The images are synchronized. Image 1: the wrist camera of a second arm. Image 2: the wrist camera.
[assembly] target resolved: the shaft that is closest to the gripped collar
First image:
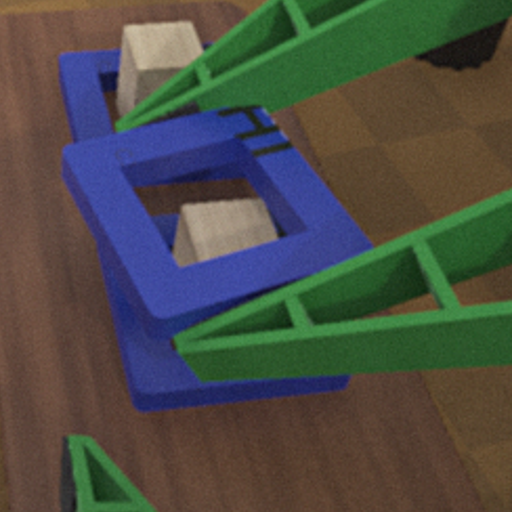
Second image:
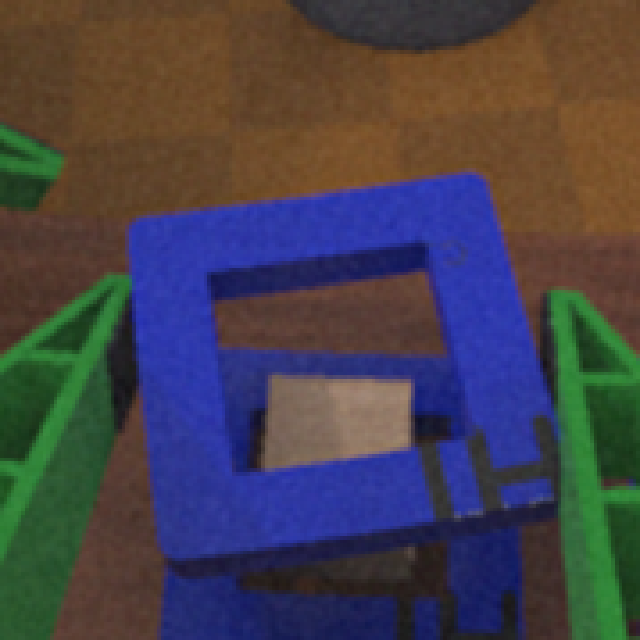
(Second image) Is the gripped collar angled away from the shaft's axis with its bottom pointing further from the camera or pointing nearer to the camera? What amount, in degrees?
0°
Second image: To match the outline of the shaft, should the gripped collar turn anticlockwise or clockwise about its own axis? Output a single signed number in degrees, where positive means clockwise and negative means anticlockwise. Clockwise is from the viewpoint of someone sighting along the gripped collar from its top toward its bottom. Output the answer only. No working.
13
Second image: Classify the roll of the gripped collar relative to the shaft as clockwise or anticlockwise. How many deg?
13° anticlockwise
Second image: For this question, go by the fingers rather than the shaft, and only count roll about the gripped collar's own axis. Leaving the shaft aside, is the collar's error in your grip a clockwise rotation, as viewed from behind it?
No
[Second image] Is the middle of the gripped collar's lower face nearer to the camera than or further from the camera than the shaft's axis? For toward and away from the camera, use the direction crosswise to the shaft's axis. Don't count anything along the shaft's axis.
further
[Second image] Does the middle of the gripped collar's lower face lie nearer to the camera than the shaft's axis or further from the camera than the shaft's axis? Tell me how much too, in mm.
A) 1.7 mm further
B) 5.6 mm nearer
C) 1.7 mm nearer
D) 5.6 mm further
D
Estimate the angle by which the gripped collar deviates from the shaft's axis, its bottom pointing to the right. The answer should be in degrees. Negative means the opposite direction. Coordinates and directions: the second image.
0
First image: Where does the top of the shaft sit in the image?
(233, 233)
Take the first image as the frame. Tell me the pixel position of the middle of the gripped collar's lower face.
(206, 222)
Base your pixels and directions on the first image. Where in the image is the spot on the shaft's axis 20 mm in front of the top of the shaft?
(251, 157)
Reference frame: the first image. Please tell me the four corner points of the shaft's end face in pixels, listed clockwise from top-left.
(181, 205), (262, 198), (287, 262), (202, 270)
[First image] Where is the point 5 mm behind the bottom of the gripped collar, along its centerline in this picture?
(210, 203)
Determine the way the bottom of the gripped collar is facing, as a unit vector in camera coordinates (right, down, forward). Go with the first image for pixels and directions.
[-0.03, 0.73, 0.68]
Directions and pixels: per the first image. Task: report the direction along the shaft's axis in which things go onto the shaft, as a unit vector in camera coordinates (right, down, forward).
[-0.02, 0.72, 0.69]
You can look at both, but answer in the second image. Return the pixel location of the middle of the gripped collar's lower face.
(338, 381)
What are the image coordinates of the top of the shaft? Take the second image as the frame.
(336, 440)
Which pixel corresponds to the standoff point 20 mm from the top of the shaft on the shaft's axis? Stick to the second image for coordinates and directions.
(324, 355)
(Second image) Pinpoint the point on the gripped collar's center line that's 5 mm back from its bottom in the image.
(335, 360)
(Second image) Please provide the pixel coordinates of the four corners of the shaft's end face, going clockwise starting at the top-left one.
(270, 375), (410, 380), (407, 508), (259, 502)
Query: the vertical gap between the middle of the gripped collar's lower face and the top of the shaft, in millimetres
3.7
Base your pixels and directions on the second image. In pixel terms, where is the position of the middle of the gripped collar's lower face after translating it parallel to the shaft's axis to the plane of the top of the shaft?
(339, 396)
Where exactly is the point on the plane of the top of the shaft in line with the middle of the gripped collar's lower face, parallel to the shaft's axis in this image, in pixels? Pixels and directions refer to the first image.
(203, 235)
